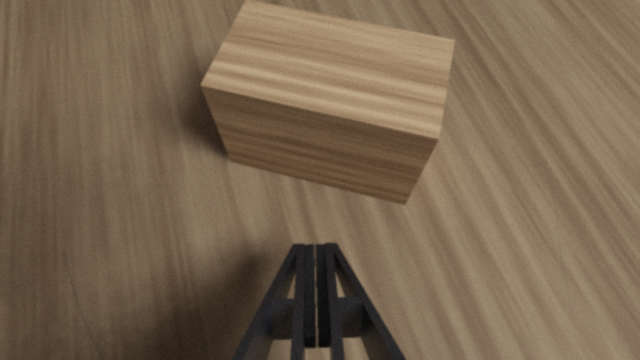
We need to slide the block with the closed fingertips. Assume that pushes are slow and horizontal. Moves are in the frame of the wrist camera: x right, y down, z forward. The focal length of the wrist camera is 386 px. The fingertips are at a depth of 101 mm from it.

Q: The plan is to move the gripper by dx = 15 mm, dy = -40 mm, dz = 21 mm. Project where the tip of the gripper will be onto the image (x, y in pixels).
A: [364, 109]

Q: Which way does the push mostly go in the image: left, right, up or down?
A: up

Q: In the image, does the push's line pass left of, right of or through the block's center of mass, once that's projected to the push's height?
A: Right of it

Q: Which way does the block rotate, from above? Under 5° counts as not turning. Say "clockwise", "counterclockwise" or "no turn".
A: counterclockwise
